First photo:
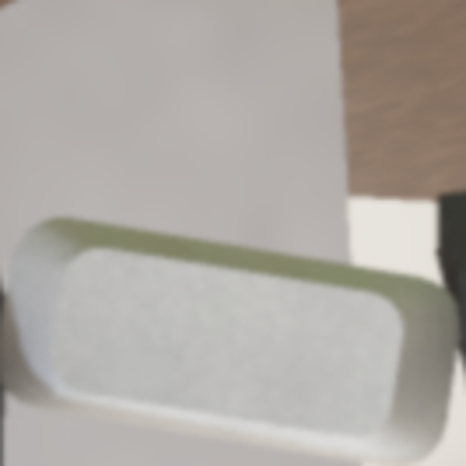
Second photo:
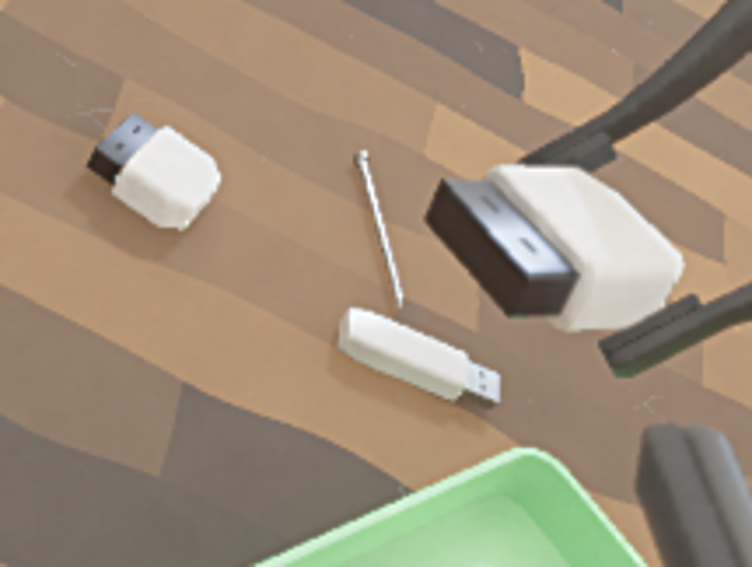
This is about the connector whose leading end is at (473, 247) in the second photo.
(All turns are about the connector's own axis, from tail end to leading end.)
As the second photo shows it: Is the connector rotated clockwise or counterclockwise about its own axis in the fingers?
counterclockwise

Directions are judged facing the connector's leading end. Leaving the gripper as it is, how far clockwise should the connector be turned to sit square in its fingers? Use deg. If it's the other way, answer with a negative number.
16
